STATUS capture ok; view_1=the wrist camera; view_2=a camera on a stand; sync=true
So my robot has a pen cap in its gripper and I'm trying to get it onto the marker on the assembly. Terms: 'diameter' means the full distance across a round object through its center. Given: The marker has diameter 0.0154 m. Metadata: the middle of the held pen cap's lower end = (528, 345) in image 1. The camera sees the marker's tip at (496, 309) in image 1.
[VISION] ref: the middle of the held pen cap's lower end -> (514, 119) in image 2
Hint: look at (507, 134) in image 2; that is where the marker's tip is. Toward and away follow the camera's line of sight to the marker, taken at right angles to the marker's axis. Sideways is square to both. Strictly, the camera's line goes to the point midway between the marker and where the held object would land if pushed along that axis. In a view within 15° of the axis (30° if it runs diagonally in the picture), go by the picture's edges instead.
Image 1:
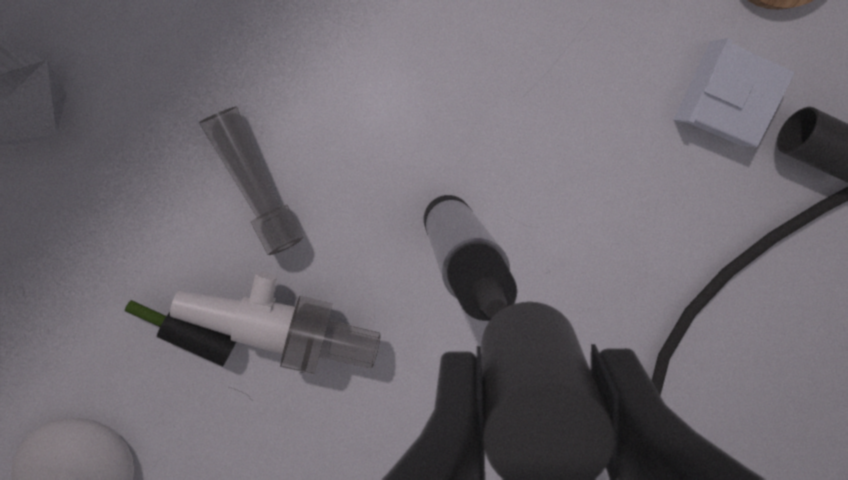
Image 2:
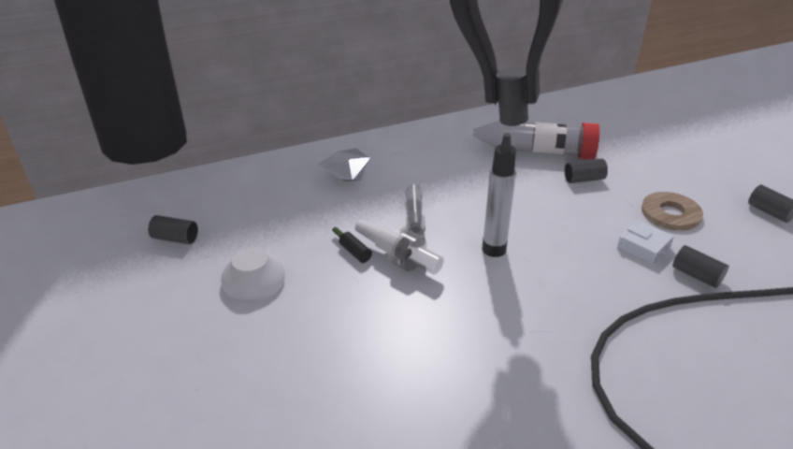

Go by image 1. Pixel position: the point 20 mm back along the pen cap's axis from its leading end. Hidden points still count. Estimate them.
(539, 399)

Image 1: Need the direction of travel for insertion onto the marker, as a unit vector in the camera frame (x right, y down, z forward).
[-0.07, -0.23, 0.97]

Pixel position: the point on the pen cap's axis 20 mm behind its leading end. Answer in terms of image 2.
(512, 90)

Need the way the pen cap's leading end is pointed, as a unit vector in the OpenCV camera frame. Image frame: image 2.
[0.16, 0.80, 0.58]

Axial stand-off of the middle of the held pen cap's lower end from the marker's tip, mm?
13 mm

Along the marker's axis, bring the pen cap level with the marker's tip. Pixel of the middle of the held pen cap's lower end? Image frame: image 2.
(511, 137)

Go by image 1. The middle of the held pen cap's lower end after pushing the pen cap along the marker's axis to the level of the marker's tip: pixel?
(514, 320)

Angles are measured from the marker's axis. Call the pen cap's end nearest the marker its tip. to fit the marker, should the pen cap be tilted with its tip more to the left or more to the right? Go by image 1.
left

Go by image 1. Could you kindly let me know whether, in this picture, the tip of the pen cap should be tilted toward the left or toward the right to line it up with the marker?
The tip should be tilted toward the left.

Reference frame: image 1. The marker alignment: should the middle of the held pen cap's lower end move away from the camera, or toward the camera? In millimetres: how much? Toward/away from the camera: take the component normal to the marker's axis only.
Toward, 4 mm

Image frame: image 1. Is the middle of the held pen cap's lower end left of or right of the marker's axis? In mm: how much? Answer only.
Right, 2 mm

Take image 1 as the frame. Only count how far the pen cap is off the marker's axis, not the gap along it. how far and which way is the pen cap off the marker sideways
2 mm right
